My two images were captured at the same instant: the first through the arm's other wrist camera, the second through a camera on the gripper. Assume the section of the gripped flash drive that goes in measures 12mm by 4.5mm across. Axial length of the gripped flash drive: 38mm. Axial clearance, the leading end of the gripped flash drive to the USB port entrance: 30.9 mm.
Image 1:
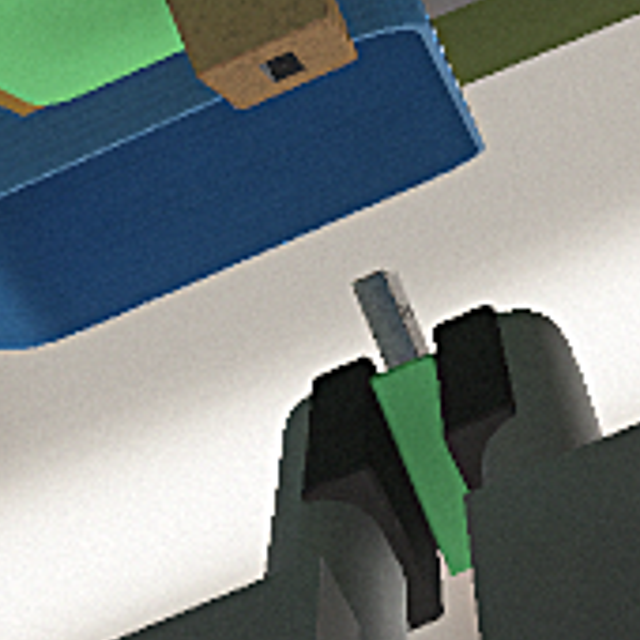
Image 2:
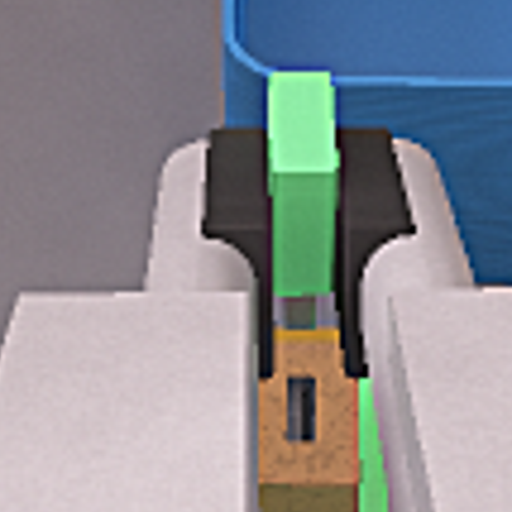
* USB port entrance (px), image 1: (282, 67)
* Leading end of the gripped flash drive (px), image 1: (374, 277)
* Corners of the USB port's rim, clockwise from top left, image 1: (256, 65), (290, 50), (307, 69), (275, 83)
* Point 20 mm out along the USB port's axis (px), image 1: (339, 204)
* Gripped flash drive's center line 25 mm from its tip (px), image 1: (449, 459)
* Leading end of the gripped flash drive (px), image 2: (299, 296)
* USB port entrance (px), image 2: (301, 409)
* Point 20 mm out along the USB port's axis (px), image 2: (302, 335)
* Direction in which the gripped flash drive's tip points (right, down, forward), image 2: [0.01, 0.77, 0.64]
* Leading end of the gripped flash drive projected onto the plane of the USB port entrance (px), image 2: (296, 413)
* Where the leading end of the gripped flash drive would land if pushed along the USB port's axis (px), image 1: (285, 64)
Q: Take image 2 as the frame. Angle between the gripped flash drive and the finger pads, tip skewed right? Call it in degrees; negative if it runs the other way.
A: 0.0
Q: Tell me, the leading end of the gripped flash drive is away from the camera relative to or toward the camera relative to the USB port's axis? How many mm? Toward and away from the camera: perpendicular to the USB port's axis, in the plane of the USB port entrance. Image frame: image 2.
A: Toward, 1 mm
